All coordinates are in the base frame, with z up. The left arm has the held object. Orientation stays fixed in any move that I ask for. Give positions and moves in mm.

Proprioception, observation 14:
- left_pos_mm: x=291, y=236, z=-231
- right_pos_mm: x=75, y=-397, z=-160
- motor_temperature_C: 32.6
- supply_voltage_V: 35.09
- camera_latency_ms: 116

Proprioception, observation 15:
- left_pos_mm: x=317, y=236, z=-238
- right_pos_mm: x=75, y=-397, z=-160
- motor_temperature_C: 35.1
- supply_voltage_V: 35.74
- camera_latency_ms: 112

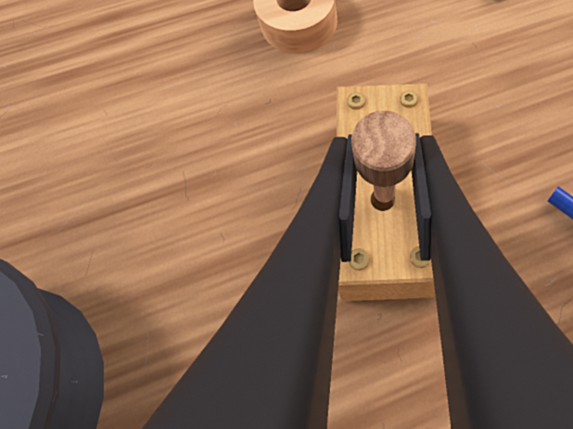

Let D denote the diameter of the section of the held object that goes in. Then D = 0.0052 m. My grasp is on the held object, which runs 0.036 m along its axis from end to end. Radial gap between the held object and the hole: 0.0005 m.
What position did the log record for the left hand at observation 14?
x=291, y=236, z=-231
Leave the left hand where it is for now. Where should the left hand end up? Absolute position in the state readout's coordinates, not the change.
x=317, y=236, z=-238
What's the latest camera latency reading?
112 ms
